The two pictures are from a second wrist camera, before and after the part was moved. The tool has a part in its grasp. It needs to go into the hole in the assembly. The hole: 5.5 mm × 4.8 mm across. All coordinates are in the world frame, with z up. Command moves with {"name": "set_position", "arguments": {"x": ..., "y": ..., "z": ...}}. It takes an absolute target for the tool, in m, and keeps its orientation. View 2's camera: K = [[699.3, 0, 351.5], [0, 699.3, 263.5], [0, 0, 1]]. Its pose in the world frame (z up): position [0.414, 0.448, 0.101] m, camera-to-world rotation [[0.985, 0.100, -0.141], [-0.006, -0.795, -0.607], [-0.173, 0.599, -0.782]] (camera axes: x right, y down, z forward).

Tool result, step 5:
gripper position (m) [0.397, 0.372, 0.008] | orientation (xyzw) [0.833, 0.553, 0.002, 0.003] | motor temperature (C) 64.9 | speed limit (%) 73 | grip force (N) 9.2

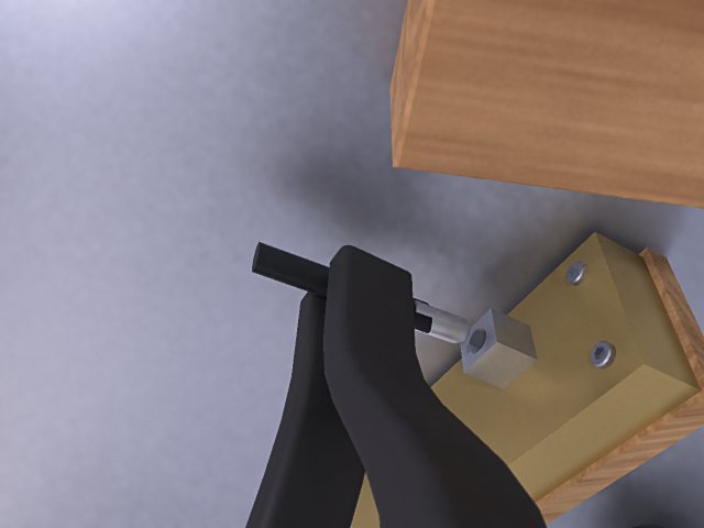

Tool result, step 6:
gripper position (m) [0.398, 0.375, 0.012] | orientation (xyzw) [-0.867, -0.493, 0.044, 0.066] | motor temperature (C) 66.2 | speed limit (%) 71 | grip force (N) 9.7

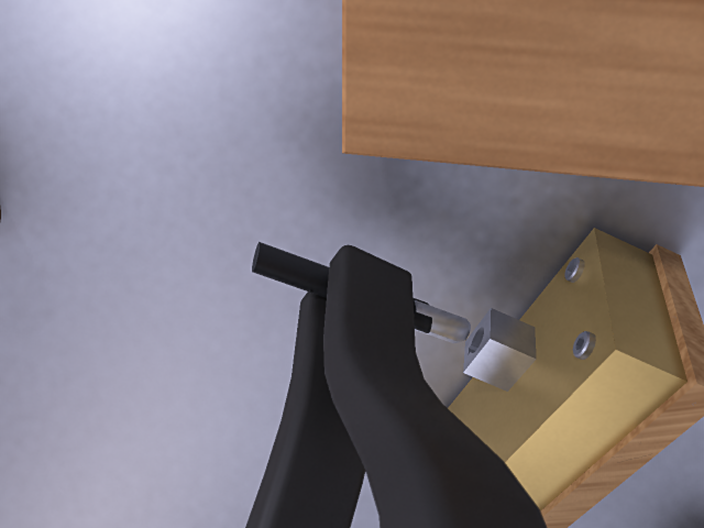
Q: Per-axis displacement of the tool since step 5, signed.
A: [0.001, 0.003, 0.004]
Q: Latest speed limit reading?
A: 71%
